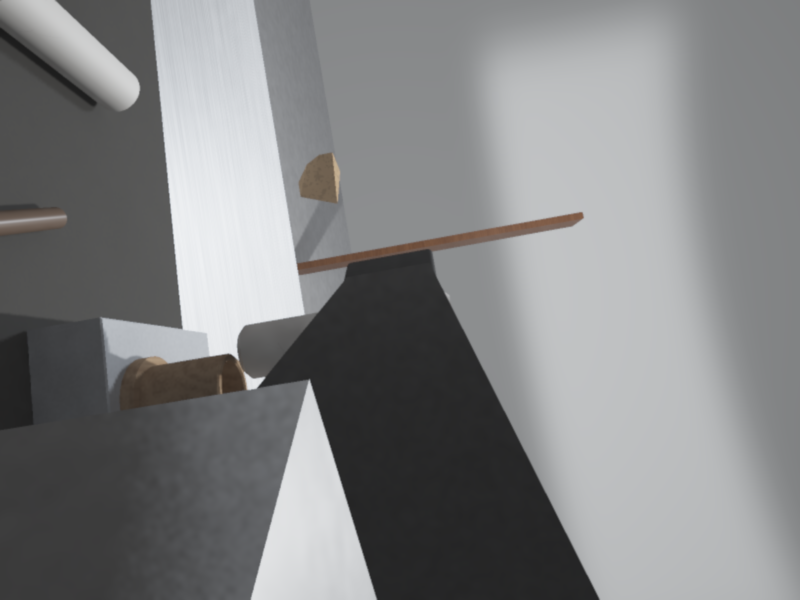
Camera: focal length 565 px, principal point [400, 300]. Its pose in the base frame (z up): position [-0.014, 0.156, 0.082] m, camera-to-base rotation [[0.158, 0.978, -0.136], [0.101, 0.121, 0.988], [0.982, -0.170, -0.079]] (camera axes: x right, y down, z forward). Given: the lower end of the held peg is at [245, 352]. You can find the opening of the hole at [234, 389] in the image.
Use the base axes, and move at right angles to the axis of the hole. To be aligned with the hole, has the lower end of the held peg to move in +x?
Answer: yes
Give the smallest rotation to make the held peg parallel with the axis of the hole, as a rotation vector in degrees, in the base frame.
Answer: [0, 0, 0]
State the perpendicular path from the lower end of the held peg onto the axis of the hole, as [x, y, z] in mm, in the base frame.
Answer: [7.4, -1.2, 0.0]
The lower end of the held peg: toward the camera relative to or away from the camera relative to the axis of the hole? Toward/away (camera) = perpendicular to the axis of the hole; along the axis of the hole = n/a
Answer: away
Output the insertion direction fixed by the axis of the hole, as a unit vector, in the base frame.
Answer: [0.00, 0.00, -1.00]
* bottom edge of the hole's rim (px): [238, 418]
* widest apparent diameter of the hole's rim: 59 px
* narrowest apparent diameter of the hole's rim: 23 px
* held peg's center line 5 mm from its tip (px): [268, 348]
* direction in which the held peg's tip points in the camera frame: [-0.98, 0.17, 0.08]
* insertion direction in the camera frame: [-0.98, 0.17, 0.08]
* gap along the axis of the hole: 2.8 mm
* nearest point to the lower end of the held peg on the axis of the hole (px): [247, 387]
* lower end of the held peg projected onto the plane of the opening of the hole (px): [232, 354]
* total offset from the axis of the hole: 7.5 mm
